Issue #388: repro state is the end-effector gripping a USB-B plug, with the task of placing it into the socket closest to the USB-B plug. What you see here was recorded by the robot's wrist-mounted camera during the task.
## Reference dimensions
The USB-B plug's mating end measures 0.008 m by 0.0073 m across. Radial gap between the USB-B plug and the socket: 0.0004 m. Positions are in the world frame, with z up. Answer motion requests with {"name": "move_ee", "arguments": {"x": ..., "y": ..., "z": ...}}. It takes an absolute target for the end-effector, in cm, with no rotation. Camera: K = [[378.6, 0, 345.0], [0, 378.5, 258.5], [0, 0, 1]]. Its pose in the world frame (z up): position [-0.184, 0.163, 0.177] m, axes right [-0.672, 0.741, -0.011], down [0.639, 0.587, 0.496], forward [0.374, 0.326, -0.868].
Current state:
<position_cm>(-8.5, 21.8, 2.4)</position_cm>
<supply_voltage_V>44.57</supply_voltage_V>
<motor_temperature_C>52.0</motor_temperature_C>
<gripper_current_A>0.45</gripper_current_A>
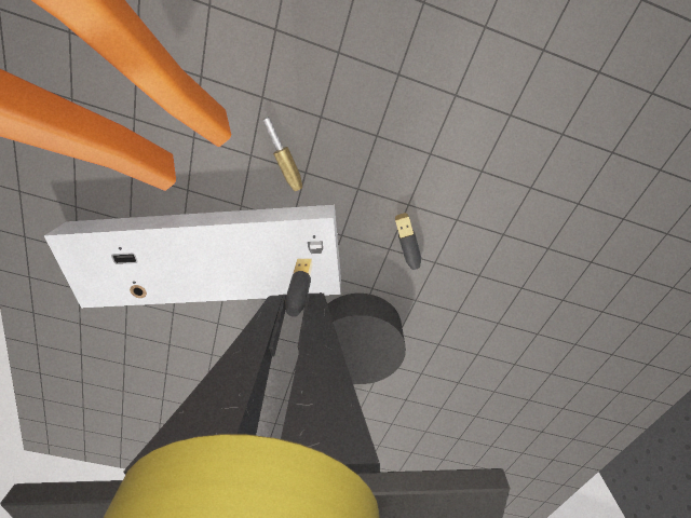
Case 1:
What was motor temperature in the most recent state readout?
52.0 C
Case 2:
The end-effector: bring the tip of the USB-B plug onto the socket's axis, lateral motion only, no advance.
{"name": "move_ee", "arguments": {"x": -9.0, "y": 22.0, "z": 2.4}}
